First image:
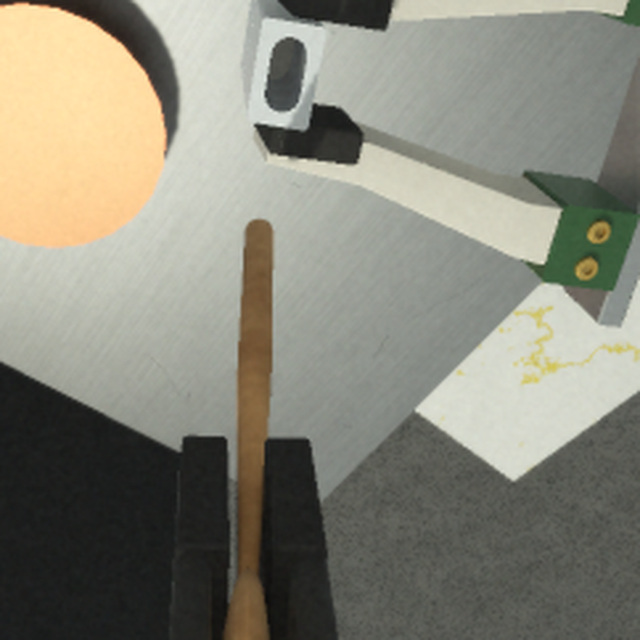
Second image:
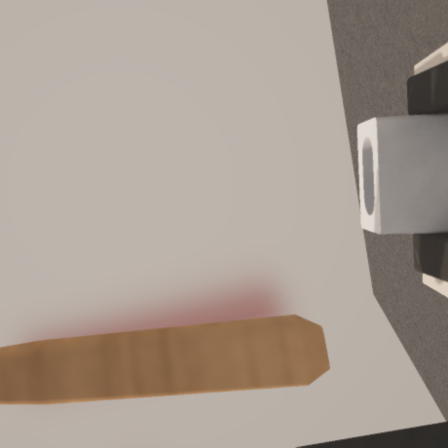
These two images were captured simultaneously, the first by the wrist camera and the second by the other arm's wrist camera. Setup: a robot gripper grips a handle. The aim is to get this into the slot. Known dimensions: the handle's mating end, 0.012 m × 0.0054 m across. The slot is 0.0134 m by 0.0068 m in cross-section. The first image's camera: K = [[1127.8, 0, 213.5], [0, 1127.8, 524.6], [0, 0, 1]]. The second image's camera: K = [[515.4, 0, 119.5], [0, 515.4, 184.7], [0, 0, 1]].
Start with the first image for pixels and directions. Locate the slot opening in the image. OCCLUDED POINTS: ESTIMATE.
x=285, y=75
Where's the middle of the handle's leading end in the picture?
x=258, y=239
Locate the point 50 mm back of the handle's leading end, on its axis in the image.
x=254, y=370
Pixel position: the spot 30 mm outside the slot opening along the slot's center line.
x=295, y=107
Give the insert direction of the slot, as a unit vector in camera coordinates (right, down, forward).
[0.00, -0.52, 0.86]
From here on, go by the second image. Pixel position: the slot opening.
x=368, y=176
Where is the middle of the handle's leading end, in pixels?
x=325, y=347
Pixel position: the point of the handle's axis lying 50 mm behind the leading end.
x=54, y=371
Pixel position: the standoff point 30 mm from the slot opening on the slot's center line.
x=189, y=183
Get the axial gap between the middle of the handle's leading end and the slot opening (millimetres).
8 mm
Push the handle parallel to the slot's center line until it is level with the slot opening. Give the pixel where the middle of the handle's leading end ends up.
x=374, y=348
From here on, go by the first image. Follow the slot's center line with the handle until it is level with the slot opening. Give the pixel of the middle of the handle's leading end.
x=257, y=227
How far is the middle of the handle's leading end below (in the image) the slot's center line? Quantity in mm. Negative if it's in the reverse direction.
29
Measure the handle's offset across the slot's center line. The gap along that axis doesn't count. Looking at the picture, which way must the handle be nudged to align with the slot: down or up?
Up
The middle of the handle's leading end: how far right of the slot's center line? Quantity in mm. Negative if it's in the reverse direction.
-5
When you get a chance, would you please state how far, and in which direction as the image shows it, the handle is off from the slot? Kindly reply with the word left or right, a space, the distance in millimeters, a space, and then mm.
left 5 mm
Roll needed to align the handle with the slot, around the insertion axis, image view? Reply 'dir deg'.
cw 8
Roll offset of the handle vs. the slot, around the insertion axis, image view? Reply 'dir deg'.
ccw 8
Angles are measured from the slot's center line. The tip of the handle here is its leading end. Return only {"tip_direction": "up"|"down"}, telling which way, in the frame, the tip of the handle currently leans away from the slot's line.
{"tip_direction": "up"}
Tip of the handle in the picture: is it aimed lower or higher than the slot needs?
higher
